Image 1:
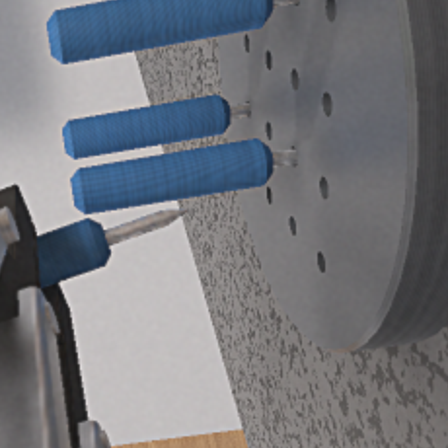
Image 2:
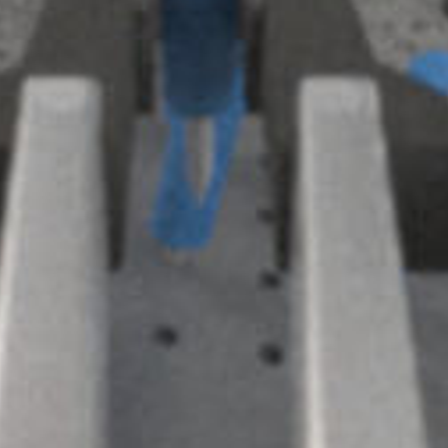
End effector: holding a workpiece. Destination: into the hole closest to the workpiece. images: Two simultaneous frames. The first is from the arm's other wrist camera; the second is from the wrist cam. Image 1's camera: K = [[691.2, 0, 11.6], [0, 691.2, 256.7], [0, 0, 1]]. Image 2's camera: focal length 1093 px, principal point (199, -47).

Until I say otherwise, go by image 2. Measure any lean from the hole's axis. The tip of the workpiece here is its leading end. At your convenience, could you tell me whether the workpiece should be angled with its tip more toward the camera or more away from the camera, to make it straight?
Toward
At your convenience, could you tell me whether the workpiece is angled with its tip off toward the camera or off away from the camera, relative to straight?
Away
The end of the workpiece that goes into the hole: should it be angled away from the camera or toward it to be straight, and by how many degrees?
Toward the camera, 3°
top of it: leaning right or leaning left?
left
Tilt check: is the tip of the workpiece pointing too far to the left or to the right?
right
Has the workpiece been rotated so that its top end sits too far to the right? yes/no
no
